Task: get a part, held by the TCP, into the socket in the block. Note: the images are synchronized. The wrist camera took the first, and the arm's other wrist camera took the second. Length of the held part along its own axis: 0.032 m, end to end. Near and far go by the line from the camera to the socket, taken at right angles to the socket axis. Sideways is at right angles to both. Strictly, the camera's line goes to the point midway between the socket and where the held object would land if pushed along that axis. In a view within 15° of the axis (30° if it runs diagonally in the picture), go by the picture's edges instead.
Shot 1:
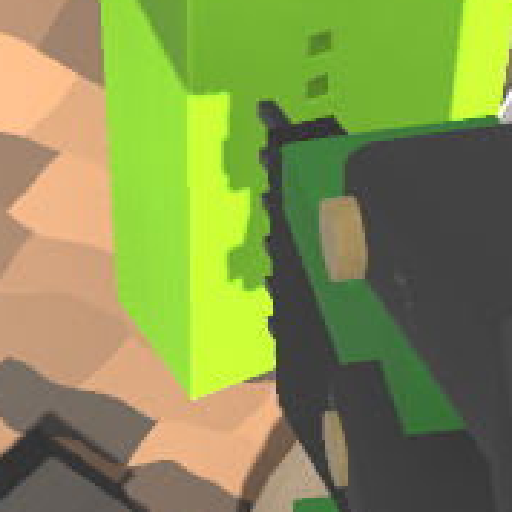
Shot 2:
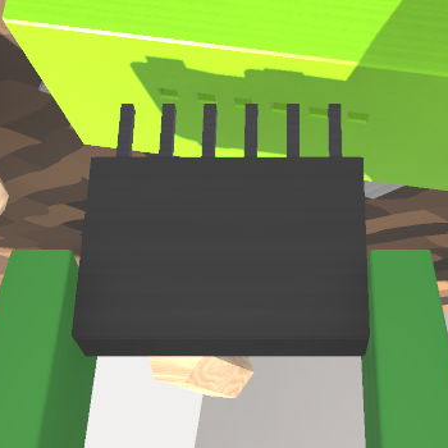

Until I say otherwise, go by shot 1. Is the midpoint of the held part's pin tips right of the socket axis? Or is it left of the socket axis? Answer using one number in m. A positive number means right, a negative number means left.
-0.0080
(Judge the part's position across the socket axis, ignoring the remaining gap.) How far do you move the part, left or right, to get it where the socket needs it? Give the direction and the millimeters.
8.0 mm right
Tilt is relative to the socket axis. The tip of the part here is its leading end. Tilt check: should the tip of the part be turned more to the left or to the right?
left
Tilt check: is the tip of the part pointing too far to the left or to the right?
right
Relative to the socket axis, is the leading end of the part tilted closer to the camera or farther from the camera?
Farther
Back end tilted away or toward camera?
toward
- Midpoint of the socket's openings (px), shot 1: x=315, y=150
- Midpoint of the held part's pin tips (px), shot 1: x=269, y=219
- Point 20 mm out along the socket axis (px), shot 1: x=434, y=264
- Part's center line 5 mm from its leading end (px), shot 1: x=287, y=244
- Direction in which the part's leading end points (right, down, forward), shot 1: [-0.14, -0.53, 0.83]
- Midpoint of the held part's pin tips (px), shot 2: x=231, y=107
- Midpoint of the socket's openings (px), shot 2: x=262, y=105
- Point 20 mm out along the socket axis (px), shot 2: x=239, y=249
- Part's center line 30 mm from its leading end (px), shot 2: x=223, y=334
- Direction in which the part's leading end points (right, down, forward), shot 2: [0.00, -0.92, 0.39]
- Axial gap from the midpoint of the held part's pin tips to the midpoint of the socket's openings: 0.0043 m
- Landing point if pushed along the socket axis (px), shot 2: x=236, y=75
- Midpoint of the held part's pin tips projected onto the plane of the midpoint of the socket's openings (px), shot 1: x=247, y=195
